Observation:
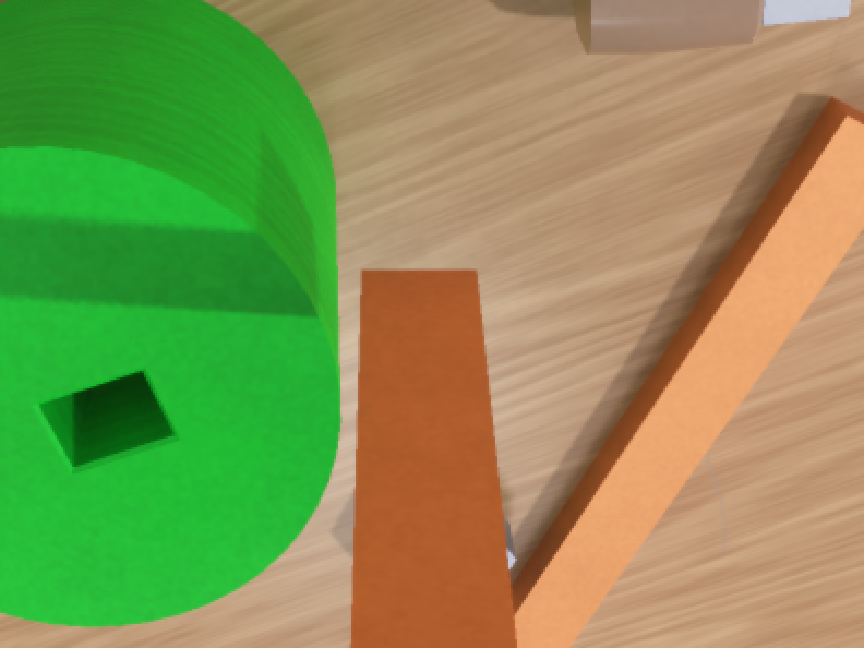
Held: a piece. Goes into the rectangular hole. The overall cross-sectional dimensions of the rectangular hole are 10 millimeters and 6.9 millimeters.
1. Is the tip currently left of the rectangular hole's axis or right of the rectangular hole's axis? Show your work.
Tip at (418, 305), rectangular hole at (106, 422)
Gap along the axis ≈ 3.8 mm
Pushed straight in, it lands at (416, 285)
Its miss has a component of 300.1 px right
Scale that way ≈ 11.52 px/mm
Offset = 300.1 / 11.52 = 26.1 mm
Answer: Right
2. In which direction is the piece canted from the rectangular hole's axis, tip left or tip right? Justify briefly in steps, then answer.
Tip at (418, 305)
30 mm back along its center line: (426, 503)
If it were straight, that would be at (441, 498)
The difference has a component of 14.0 px left
At about 14.57 px/mm, that's 14.0 / 14.57 = 1.0 mm
Its tail end leans asin(1.0 / 30) = 2° that way, so its tip points right
Answer: Right
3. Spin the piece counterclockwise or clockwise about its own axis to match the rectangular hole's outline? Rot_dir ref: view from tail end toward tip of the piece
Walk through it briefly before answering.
Across its tip, its midline runs from (361, 305) to (475, 305)
Matched to the rectangular hole, that would run from (365, 322) to (473, 288)
So it's rolled about 19° clockwise
Answer: Counterclockwise
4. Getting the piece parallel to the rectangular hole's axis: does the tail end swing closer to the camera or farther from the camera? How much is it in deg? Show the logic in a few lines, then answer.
Tip at (418, 305)
30 mm back along its center line: (426, 503)
If it were straight, that would be at (441, 498)
The difference has a component of 5.9 px farther from the camera
At about 12.51 px/mm, that's 5.9 / 12.51 = 0.5 mm
Its tail end leans asin(0.5 / 30) = 1° that way, so its tip points closer to the camera
Answer: 1° closer
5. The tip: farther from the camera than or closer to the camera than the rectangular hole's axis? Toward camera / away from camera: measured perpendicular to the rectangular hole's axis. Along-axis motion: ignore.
Closer
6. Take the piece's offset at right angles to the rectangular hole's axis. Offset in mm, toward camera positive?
15.8 mm
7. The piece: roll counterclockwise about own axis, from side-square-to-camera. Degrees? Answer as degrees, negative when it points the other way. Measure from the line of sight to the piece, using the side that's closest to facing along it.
-2
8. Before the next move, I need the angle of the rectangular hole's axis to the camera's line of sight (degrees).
31
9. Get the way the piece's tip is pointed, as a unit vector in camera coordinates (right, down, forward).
[-0.02, -0.61, 0.79]
